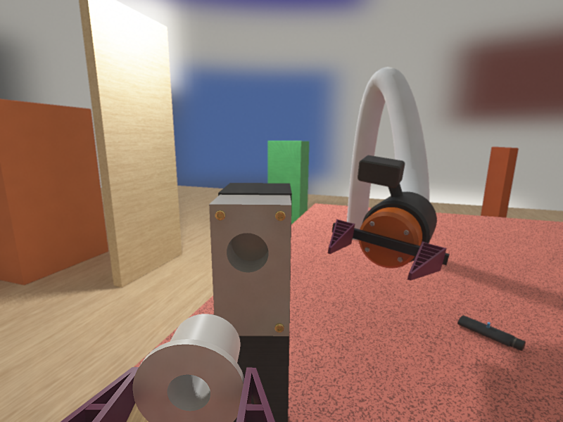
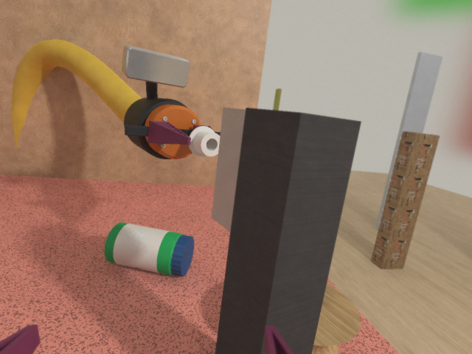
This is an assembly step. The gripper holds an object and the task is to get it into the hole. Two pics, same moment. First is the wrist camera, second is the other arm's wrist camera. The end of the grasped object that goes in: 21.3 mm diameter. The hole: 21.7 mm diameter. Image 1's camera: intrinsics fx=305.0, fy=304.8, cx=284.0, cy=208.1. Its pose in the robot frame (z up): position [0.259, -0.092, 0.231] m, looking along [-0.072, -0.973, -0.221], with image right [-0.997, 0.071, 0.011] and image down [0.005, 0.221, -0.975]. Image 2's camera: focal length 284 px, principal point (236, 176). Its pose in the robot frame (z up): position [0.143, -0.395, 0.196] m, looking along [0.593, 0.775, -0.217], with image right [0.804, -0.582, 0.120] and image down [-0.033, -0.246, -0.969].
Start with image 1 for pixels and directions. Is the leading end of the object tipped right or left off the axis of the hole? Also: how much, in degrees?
0 deg
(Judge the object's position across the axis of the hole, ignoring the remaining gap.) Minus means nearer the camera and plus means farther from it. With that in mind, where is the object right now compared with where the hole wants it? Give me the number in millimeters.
+8 mm
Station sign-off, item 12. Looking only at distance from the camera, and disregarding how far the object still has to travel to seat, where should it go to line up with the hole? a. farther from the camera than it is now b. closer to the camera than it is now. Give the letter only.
b
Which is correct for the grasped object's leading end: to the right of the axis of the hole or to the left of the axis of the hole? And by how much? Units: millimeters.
4 mm left
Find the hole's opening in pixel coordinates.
(247, 253)
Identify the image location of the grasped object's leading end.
(207, 343)
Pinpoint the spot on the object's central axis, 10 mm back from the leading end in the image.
(198, 366)
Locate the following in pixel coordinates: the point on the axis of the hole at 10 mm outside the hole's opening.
(245, 260)
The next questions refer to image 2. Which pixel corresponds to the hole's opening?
(246, 148)
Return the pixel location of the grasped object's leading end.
(211, 144)
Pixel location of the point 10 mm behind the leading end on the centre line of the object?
(206, 143)
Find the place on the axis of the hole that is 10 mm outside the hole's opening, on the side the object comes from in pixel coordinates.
(239, 146)
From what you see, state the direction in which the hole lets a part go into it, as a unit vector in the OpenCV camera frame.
[0.53, 0.25, -0.81]
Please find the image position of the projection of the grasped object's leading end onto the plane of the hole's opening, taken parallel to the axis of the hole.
(252, 158)
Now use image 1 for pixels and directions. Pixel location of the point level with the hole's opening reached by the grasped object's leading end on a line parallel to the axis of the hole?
(236, 265)
